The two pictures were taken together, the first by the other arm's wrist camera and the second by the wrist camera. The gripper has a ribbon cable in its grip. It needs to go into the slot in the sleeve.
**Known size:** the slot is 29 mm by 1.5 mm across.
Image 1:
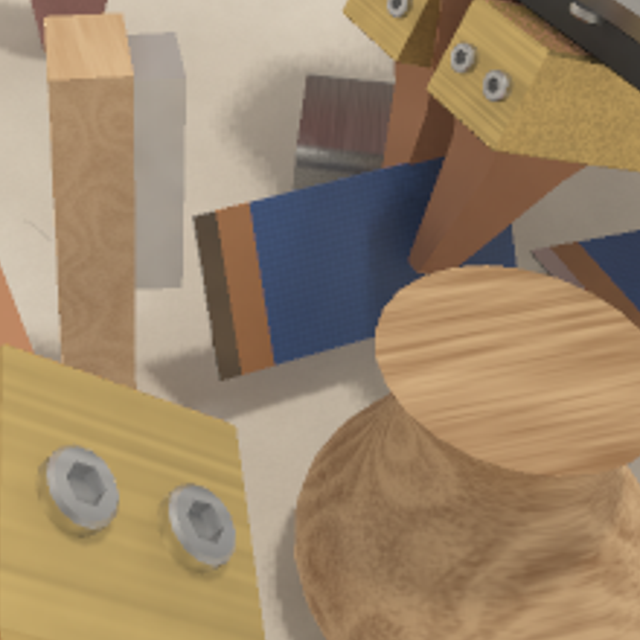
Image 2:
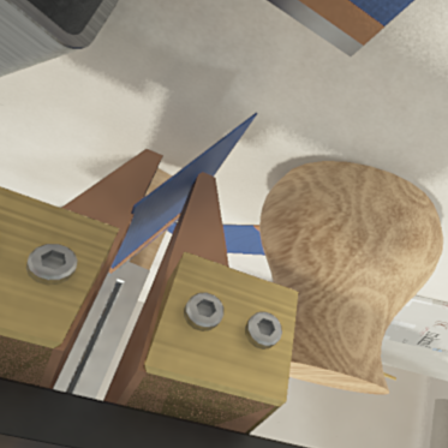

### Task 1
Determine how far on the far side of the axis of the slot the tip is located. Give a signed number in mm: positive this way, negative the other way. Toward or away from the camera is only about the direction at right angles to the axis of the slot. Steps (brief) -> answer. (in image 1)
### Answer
Image 1: tip at (206, 299), slot at (179, 163)
Image 2: tip at (153, 238), slot at (94, 337)
Let g be the gap along the axis, d the offset away from image 1's camera, and s the offset downward in image 1
s ≈ 21.5 mm
In image 1 it looks 2.9 mm out along the axis: 0.99 g - 0.11 d + 0.01 s = 2.9
In image 2 it looks -25.7 mm across the axis (down is positive): -0.82 d - 0.57 s = -25.7
Solving: g = 4.5 mm, d = 16.4 mm
Answer: 16.4

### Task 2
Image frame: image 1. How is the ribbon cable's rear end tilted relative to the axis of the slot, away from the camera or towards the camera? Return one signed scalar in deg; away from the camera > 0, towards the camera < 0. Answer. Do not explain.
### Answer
13

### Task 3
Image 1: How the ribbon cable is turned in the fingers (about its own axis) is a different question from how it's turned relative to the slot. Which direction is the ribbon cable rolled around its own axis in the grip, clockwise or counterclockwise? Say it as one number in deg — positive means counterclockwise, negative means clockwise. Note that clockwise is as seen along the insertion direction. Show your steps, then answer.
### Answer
Across its tip, its midline runs from (193, 219) to (218, 378)
Square in the fingers, that would run from (208, 235) to (203, 358)
So it's rolled about 26° clockwise
Answer: -26

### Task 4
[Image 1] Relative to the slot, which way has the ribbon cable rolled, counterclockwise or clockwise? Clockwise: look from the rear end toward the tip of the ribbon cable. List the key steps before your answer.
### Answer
Across its tip, its midline runs from (193, 219) to (218, 378)
Matched to the slot, that would run from (208, 235) to (203, 358)
So it's rolled about 26° clockwise
Answer: Clockwise
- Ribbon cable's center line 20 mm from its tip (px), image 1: (314, 270)
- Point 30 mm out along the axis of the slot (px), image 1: (373, 152)
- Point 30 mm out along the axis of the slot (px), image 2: (144, 339)
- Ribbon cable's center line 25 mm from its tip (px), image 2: (168, 211)
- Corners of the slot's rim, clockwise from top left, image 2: (117, 280), (123, 282), (69, 400), (63, 399)
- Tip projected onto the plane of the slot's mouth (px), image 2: (146, 241)
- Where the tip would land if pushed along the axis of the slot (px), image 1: (178, 300)

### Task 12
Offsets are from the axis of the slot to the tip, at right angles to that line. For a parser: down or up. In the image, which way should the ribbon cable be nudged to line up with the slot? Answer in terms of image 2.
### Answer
down

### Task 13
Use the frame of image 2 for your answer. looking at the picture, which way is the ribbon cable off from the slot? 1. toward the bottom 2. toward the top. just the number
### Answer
2
